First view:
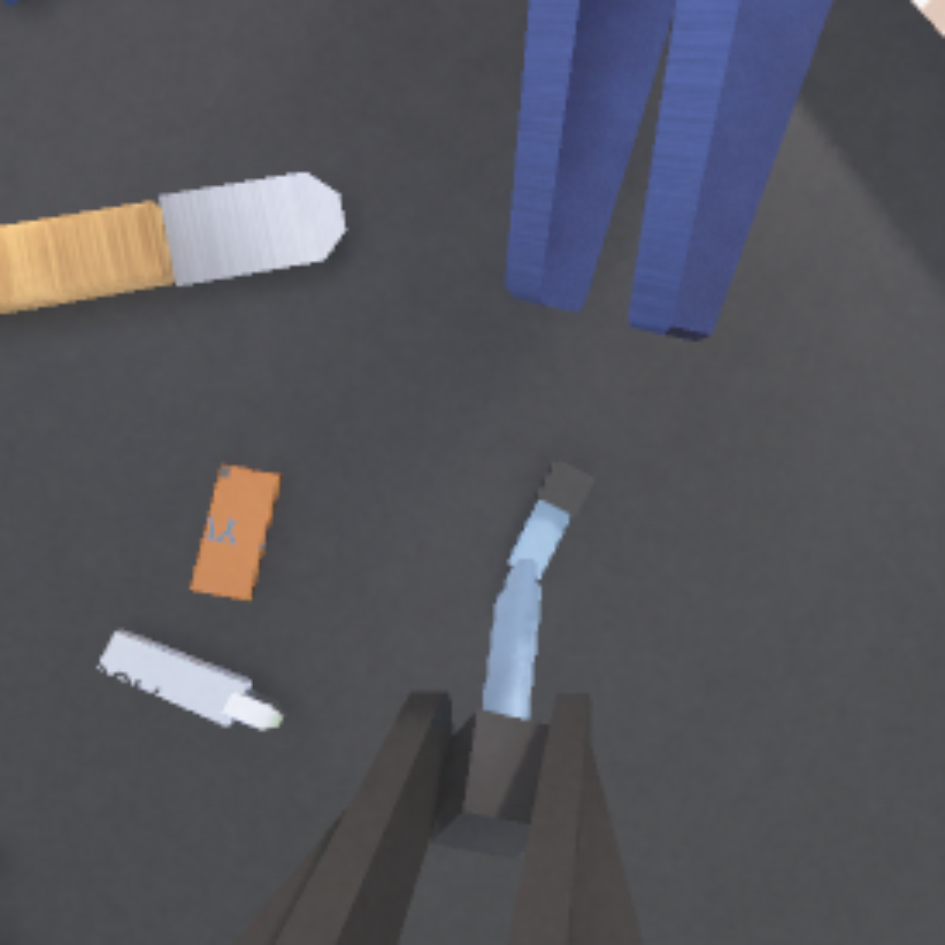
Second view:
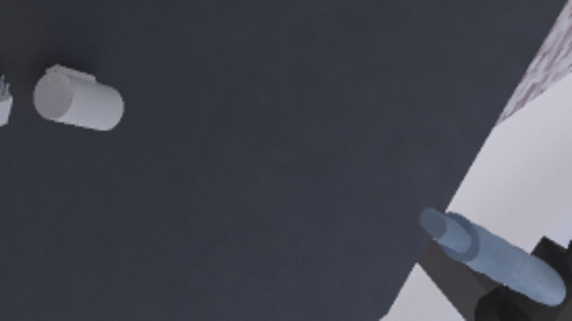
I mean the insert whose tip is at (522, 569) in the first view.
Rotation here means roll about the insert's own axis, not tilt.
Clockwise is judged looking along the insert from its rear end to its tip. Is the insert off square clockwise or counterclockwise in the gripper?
Clockwise
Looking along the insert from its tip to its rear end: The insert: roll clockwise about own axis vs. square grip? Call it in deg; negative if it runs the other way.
-27
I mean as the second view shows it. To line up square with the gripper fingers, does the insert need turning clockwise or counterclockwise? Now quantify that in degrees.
Clockwise, 27°
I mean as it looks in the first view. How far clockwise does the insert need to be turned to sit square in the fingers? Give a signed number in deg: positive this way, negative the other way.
-27
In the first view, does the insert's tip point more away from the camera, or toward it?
Away
